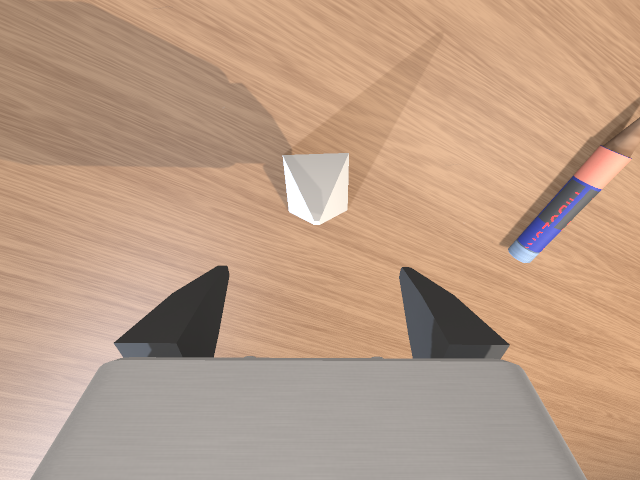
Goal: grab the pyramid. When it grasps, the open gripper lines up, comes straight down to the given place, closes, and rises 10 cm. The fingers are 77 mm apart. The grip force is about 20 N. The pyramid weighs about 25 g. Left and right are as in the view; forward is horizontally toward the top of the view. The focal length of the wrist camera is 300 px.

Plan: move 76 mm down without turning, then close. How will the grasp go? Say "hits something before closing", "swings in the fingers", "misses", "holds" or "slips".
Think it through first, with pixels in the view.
Open fingertips: (256, 189) and (374, 191)
Their height above the table: 6 mm
Way in: clear.
The fingers overlap it by 40 mm from their tips.
Width at the pads: 35 mm
Once gripped, the pads press on it about 25° from head-on.
Weight: about 25 g
Center of mass: (317, 193), 1 mm horizontally from the middle of where it's gripped
The pads can hold that.
Answer: holds

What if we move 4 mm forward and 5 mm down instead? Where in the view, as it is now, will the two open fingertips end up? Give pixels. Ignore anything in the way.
(229, 255) and (399, 257)

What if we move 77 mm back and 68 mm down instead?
(267, 283) and (365, 284)

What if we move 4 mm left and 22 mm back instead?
(229, 303) and (385, 304)

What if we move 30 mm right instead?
(296, 269) and (467, 271)

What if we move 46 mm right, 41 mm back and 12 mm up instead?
(330, 347) and (483, 347)

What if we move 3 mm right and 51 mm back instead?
(251, 338) and (391, 339)

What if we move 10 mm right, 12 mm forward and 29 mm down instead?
(258, 213) and (411, 215)

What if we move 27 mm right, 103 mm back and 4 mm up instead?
(298, 392) and (417, 392)
